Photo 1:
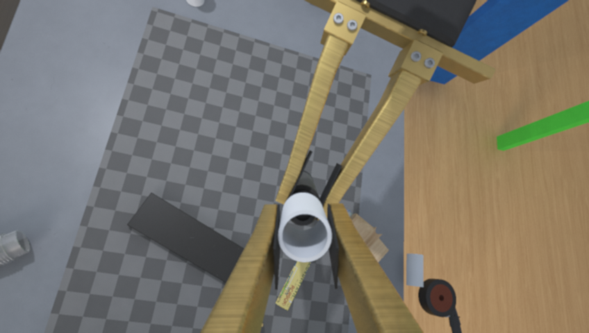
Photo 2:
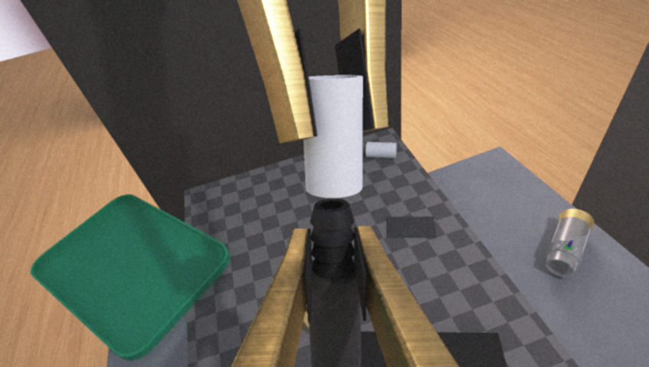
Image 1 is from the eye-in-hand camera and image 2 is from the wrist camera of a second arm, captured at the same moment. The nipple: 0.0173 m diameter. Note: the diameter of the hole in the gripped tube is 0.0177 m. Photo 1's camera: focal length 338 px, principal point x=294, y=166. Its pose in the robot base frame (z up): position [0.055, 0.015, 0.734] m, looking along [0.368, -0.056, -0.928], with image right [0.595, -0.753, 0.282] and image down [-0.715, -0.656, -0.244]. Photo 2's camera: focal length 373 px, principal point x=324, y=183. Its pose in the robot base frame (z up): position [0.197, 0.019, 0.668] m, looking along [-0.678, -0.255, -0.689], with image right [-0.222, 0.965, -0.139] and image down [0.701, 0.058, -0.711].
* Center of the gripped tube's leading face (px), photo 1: x=302, y=212
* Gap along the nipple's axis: 7.2 mm
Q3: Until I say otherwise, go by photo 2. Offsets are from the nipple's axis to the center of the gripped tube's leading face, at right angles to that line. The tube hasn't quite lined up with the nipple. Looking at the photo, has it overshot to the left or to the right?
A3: It has overshot to the right.
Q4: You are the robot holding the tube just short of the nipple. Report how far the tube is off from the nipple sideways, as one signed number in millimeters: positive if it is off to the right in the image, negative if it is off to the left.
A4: +1.0 mm
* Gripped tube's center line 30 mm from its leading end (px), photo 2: x=332, y=106
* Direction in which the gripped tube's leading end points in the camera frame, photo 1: [0.00, -0.09, 1.00]
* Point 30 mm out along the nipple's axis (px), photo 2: x=329, y=126
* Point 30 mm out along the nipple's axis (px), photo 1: x=304, y=228
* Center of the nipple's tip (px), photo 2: x=331, y=204
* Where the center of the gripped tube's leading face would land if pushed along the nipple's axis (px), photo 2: x=334, y=206
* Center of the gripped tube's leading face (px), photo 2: x=334, y=188
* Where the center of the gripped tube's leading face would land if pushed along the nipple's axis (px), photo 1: x=302, y=209
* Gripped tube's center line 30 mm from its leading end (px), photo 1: x=304, y=229
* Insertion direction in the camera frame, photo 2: [0.03, 0.94, 0.33]
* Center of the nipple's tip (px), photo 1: x=302, y=213
